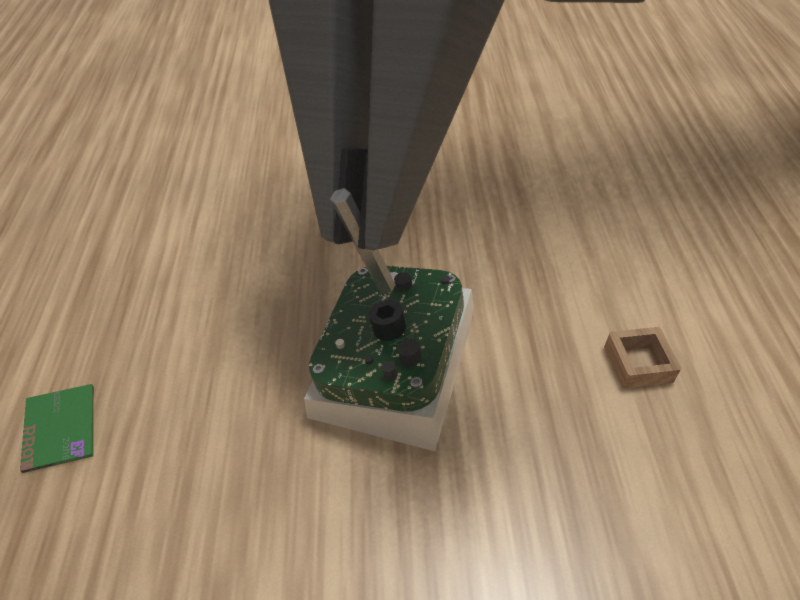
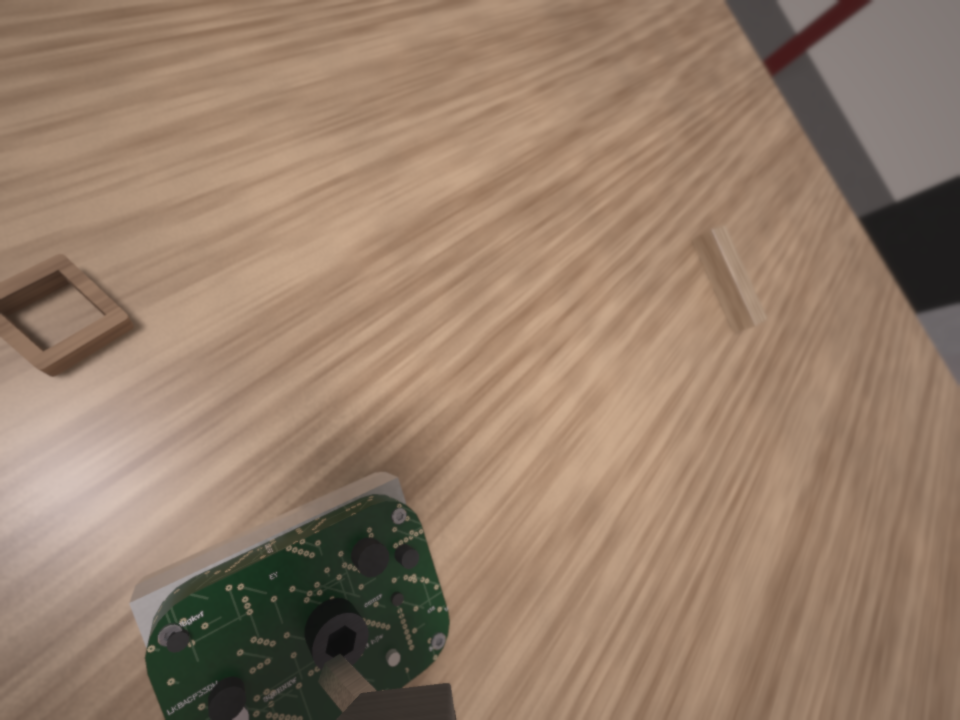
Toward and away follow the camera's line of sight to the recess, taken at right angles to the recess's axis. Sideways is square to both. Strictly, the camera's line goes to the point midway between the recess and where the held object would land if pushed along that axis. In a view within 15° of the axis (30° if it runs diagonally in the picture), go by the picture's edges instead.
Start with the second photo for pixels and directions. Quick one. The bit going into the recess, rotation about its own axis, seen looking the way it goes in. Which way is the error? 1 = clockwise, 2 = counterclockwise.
1

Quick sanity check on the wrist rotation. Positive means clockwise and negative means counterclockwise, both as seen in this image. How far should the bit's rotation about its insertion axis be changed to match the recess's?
-9°

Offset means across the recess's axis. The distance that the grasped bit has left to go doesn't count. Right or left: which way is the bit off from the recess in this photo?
It's off to the left.

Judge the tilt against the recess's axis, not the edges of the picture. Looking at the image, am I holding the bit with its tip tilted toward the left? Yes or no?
Yes

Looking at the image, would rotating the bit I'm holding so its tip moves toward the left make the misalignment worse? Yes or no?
Yes

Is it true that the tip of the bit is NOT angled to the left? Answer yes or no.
no

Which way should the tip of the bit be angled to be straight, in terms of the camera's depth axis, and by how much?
Away from the camera, 7°

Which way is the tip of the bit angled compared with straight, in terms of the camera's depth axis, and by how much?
Toward the camera, 7°
